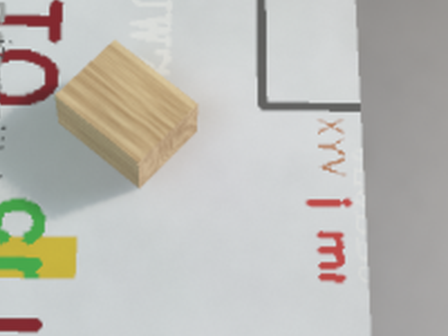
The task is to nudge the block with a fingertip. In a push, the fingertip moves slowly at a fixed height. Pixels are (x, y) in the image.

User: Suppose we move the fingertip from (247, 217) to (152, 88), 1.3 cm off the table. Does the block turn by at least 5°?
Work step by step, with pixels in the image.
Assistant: In the image, it goes mostly up.
The center of mass is at (126, 113).
The push's line passes right of the center of mass.
Pushing up, right of the center of mass, turns it counterclockwise.
Answer: Yes.
